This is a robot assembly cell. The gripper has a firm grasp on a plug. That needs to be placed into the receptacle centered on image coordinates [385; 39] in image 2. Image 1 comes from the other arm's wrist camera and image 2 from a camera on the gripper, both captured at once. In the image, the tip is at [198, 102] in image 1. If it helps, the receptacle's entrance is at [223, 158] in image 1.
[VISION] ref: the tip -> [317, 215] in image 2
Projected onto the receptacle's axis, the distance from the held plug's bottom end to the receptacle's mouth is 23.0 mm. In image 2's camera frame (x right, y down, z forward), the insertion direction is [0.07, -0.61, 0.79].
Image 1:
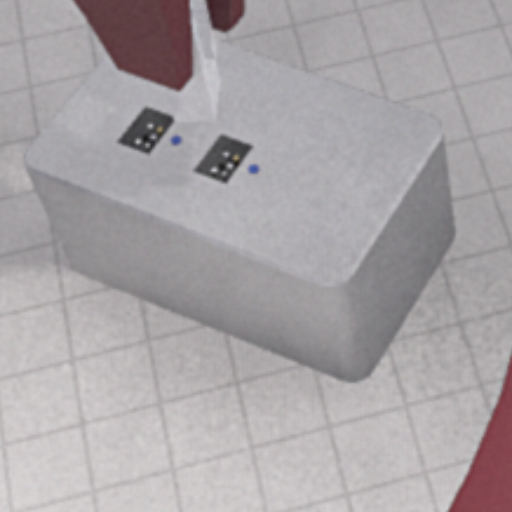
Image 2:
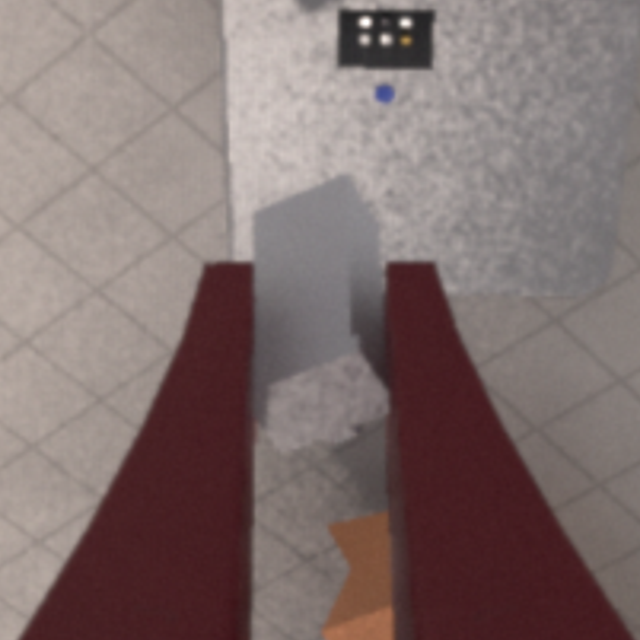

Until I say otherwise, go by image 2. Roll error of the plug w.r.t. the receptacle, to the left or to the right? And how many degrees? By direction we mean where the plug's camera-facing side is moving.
left, 28 degrees
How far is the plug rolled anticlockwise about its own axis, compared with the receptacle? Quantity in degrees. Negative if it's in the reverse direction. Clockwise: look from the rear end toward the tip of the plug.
+28
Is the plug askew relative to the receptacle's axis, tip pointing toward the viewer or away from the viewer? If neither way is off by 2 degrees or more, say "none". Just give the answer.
none
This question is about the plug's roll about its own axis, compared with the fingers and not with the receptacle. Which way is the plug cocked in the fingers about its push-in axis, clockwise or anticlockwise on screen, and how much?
anticlockwise, 28°
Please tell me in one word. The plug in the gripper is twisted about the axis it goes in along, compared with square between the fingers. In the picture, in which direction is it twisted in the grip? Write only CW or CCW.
CCW
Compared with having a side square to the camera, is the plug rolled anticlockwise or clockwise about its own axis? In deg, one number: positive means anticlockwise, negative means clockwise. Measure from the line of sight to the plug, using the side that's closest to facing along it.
+27
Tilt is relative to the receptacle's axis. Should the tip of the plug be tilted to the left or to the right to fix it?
The tip should be tilted to the right.
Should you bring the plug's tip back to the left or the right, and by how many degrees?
The right, 3°
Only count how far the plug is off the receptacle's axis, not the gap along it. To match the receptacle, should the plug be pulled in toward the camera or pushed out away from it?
Pulled in
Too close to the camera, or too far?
Too far.
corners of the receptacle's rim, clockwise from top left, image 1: [221, 133], [254, 145], [226, 184], [192, 171]
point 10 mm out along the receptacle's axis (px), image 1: [212, 122]
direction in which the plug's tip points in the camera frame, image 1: [0.01, 0.61, 0.79]
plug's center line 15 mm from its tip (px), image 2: [318, 328]
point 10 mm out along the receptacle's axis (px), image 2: [384, 98]
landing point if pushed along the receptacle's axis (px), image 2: [326, 71]
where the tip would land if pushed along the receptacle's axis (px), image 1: [224, 189]
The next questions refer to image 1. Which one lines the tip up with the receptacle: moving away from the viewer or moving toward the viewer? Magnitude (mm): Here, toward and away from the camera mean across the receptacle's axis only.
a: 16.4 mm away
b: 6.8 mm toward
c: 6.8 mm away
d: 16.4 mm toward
c
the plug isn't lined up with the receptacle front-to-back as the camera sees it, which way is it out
forward, toward the camera
